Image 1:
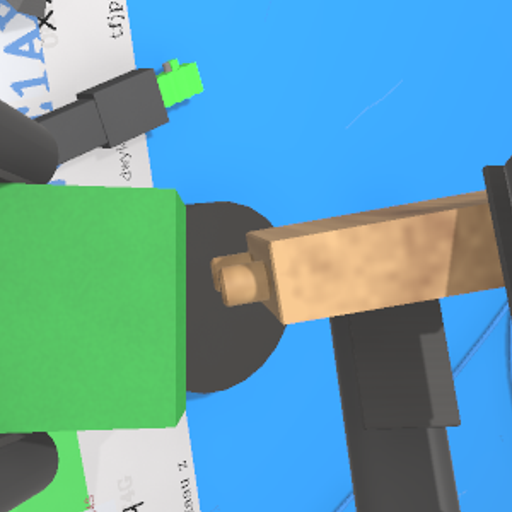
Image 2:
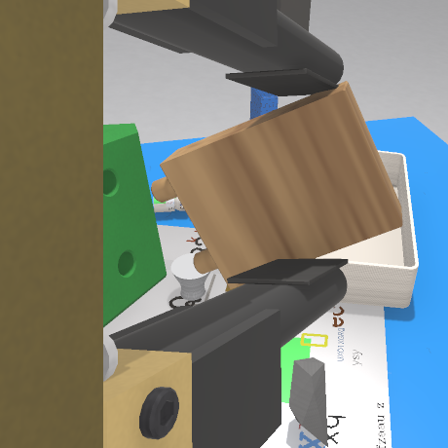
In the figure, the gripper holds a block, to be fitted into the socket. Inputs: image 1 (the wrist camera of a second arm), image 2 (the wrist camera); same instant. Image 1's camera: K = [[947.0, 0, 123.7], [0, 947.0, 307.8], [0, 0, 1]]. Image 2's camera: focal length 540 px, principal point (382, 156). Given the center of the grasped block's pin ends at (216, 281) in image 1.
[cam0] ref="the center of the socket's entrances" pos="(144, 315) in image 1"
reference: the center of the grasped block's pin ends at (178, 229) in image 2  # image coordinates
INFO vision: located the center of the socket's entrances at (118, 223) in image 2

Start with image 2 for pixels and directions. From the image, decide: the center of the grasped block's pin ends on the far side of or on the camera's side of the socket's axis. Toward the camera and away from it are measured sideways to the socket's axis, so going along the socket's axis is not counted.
far side
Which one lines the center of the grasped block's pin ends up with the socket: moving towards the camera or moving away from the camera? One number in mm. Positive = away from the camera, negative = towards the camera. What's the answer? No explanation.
-7.1
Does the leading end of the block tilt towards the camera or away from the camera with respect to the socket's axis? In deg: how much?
towards, 2.6°
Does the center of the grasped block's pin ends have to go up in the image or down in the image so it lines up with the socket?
up
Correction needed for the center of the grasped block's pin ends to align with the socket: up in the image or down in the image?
up
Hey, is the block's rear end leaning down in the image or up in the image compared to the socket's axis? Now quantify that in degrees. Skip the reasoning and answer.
up, 19.9°
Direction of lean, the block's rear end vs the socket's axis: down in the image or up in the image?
up
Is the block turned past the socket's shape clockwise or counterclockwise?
counterclockwise
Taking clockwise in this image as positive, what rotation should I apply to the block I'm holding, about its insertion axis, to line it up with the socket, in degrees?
+5.2°
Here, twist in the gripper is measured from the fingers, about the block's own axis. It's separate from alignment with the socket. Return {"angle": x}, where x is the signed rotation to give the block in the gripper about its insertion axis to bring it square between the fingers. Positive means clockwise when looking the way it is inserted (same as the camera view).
{"angle": 21.6}
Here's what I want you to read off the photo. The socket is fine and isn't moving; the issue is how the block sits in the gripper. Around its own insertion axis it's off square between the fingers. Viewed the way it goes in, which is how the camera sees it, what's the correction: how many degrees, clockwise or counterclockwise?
21.6 degrees clockwise
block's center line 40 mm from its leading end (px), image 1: (442, 241)
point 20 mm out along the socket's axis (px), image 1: (254, 315)
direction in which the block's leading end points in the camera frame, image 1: [-0.98, 0.17, 0.06]
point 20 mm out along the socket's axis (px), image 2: (181, 224)
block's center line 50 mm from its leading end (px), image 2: (335, 168)
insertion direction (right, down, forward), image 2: [-0.98, 0.03, 0.22]
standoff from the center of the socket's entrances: 14.3 mm
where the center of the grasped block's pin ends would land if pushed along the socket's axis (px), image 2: (135, 228)
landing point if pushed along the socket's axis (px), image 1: (138, 280)
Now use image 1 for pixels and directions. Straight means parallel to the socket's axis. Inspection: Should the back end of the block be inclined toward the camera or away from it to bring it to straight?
The back end should be inclined 17.5° away from the camera.
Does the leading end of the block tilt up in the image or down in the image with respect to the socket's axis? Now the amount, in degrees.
down, 10.1°
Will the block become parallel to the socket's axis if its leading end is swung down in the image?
no
